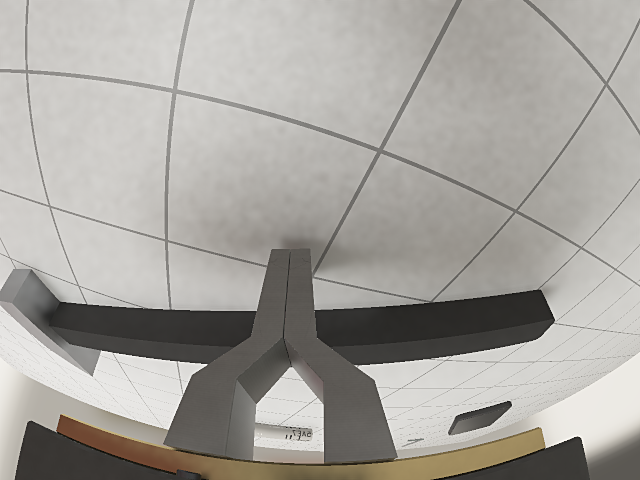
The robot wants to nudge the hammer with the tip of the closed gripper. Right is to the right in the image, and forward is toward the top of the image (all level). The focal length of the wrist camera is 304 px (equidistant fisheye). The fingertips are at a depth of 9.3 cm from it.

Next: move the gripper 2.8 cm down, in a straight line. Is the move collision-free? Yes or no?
No
